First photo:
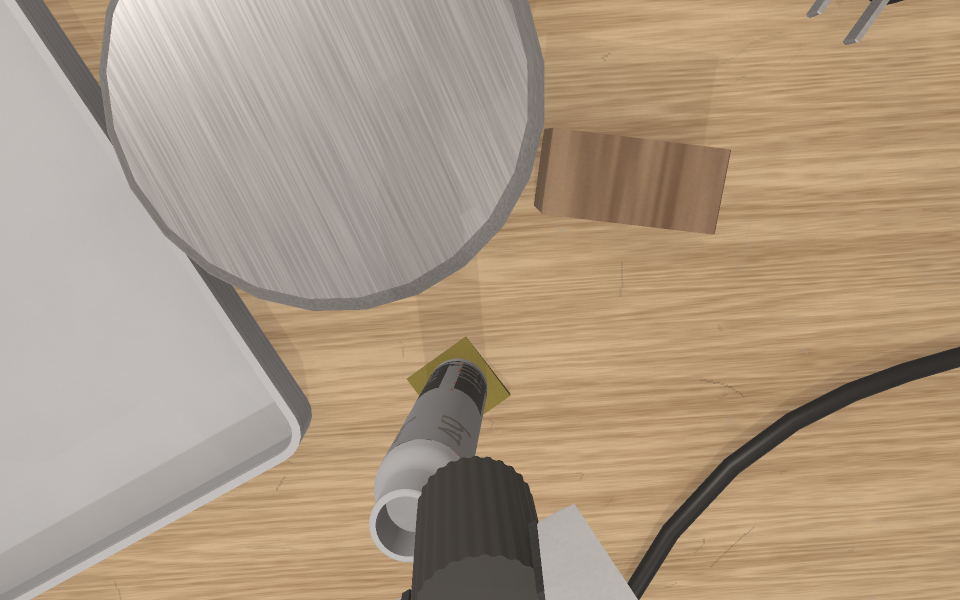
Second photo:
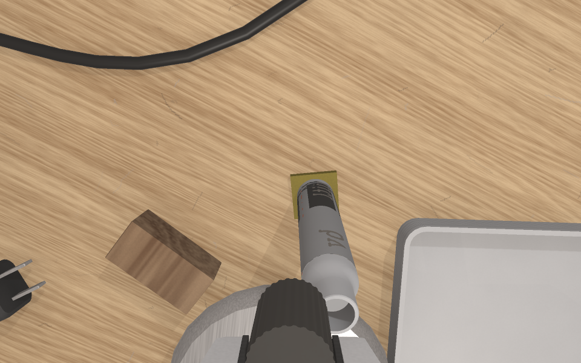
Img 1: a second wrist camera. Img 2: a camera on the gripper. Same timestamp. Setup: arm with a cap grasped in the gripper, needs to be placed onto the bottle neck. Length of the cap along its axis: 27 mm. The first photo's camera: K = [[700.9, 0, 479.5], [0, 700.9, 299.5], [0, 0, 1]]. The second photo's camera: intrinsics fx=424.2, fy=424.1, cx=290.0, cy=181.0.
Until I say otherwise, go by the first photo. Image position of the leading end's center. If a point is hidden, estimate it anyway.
(475, 509)
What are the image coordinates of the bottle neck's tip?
(406, 526)
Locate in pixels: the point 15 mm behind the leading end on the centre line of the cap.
(480, 564)
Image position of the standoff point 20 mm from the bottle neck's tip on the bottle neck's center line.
(384, 587)
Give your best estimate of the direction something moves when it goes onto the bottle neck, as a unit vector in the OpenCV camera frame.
[0.06, -0.12, 0.99]
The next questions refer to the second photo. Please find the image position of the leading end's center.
(291, 311)
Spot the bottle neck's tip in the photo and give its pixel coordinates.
(335, 315)
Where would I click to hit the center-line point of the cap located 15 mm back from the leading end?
(291, 339)
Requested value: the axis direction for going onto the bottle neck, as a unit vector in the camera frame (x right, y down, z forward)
[0.00, -0.31, 0.95]
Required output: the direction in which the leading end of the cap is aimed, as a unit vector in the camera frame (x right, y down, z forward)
[0.02, -0.15, 0.99]
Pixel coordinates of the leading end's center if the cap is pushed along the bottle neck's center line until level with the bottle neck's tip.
(291, 307)
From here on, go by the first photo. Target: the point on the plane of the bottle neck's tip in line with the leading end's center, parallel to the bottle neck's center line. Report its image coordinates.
(476, 504)
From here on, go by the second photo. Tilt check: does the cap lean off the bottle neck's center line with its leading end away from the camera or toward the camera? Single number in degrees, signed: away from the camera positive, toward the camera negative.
10
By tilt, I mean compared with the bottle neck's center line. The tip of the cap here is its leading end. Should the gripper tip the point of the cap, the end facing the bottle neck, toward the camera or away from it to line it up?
Toward the camera
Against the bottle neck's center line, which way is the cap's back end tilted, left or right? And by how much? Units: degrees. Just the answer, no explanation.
0 degrees
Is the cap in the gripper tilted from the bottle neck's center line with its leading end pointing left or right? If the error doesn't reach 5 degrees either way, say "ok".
ok
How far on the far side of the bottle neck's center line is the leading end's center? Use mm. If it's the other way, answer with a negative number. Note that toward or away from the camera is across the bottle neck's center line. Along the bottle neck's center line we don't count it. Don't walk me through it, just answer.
-3.8
